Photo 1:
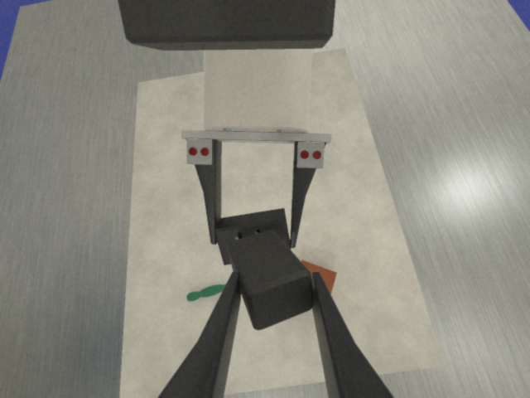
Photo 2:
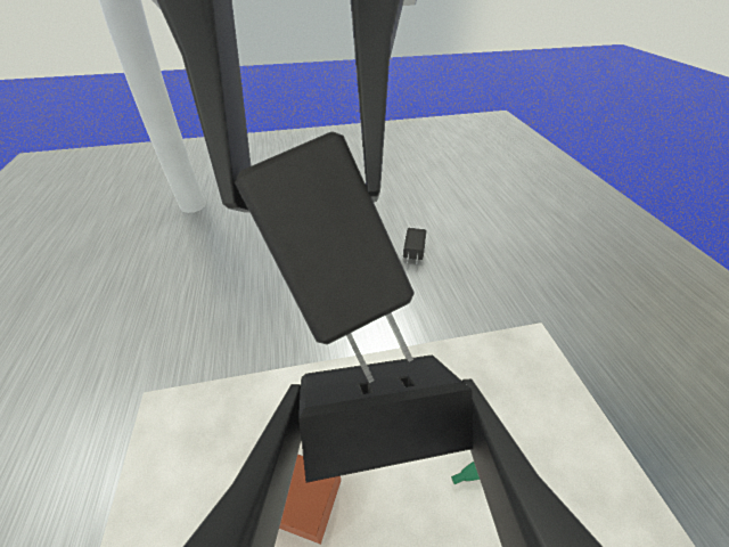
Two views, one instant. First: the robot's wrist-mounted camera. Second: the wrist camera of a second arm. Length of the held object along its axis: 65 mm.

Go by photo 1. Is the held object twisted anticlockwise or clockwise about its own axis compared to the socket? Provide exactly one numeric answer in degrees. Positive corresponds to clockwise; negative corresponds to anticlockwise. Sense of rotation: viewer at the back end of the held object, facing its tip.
1

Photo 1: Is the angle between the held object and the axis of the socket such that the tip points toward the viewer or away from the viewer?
away

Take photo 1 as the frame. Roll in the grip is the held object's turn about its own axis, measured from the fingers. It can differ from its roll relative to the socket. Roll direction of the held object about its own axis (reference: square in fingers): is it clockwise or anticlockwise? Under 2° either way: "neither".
anticlockwise

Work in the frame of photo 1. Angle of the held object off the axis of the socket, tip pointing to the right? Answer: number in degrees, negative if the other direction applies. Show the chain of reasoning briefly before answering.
Tip at (246,238)
50 mm back along its center line: (271,282)
If it were straight, that would be at (235,291)
The difference has a component of 34.2 px to the right
At about 2.13 px/mm, that's 34.2 / 2.13 = 16.1 mm
Its back end leans asin(16.1 / 50) = 19° that way, so its tip points to the left
Final answer: -19

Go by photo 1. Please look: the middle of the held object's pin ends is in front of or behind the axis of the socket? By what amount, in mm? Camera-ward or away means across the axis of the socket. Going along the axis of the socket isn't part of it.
in front, 0.9 mm

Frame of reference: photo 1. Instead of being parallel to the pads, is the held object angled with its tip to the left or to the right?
left
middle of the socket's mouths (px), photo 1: (249,236)
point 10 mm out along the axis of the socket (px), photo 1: (248,243)
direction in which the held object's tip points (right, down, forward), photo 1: [-0.33, -0.26, 0.91]
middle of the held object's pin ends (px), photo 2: (389,368)
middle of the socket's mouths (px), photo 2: (386,384)
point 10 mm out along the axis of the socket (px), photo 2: (383,352)
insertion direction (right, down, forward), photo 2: [0.08, 0.99, 0.09]
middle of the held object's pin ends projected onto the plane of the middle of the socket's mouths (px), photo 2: (391,385)
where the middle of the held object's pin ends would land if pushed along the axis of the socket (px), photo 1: (247,234)

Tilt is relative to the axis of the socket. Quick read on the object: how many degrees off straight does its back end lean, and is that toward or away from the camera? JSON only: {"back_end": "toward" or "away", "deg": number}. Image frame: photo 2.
{"back_end": "toward", "deg": 4}

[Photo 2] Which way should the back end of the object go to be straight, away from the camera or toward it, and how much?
Away from the camera, 4 degrees.

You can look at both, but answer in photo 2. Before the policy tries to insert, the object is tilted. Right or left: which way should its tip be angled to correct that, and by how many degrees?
Left, 20 degrees

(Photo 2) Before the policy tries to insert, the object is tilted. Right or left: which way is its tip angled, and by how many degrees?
Right, 20 degrees

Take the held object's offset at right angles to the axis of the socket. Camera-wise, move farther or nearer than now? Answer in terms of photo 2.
Farther
